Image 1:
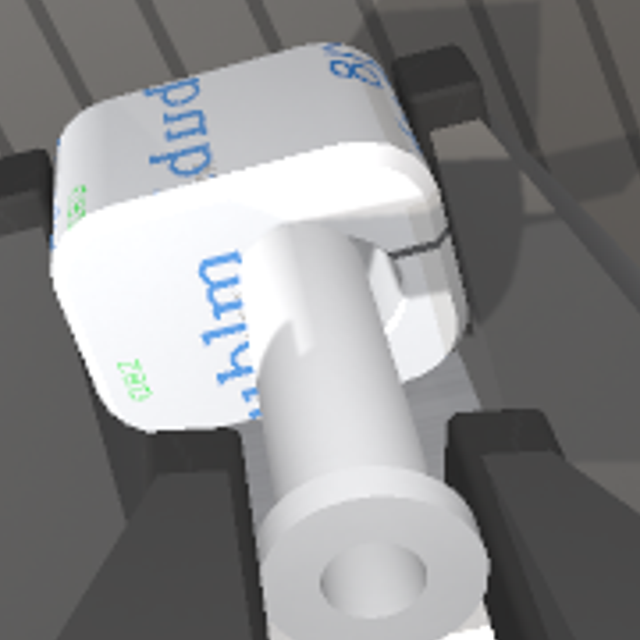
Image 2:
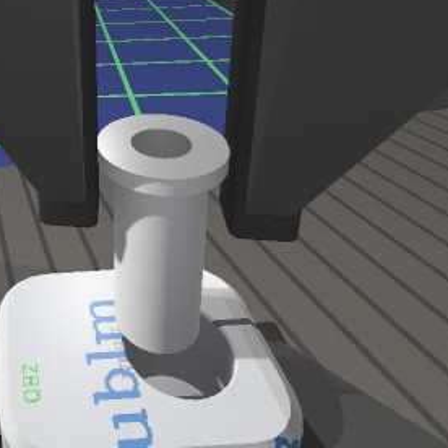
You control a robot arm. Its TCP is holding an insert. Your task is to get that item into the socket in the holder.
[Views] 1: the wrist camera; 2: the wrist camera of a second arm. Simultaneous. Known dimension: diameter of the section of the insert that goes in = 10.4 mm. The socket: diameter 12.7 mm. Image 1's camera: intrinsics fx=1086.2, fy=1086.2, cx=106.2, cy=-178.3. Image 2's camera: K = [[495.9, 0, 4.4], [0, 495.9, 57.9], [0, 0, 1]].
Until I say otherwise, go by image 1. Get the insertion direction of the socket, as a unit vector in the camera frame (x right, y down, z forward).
[-0.02, -0.35, 0.94]
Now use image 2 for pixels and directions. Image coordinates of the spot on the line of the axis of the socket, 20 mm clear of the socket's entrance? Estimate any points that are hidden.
(188, 211)
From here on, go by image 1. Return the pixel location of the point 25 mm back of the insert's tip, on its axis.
(371, 570)
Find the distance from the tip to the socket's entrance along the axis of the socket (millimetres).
0 mm
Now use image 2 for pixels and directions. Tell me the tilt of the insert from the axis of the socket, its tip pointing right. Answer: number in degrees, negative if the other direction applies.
+1.1
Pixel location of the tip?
(156, 317)
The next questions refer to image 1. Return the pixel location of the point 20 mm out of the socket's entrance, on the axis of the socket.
(392, 524)
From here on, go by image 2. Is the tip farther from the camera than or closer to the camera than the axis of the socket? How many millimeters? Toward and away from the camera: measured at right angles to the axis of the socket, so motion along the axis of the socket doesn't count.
farther, 3 mm
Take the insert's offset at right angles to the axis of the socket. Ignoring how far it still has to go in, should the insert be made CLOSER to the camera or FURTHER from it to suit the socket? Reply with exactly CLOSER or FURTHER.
CLOSER
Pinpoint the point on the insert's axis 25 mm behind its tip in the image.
(160, 147)
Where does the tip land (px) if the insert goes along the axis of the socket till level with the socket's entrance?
(155, 320)
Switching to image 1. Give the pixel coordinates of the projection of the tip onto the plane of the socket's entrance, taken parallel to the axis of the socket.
(300, 270)
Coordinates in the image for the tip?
(301, 274)
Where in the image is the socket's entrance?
(328, 298)
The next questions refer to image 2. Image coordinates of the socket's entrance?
(178, 345)
